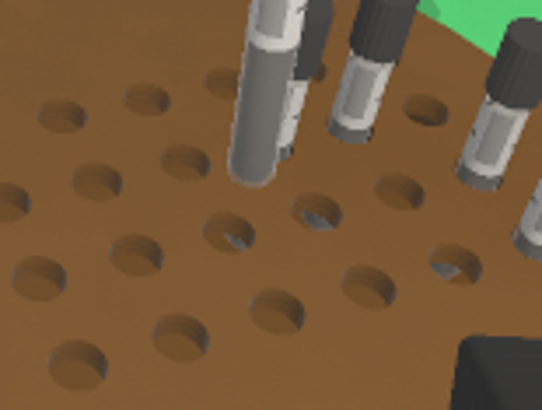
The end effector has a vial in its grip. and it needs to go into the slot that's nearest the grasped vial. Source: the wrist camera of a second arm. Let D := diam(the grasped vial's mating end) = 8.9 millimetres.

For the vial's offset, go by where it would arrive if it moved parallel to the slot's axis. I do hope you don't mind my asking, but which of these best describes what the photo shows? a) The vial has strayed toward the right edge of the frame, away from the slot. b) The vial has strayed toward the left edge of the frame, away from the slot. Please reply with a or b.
a

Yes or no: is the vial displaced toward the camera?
Yes

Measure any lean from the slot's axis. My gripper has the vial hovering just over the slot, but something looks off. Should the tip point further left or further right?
Further left.

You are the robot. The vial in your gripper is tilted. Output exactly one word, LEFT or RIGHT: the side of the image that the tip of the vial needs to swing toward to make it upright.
LEFT

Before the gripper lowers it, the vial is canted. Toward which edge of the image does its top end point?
Left
